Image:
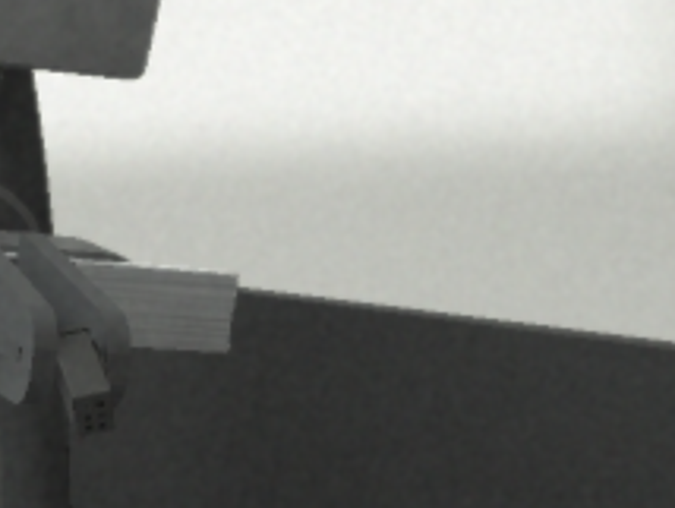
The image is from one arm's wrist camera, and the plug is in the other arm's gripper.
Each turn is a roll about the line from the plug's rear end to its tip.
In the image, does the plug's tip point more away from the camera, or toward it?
Toward
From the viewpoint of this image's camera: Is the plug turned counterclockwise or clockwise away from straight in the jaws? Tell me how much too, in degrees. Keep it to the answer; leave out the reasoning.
Counterclockwise, 18°
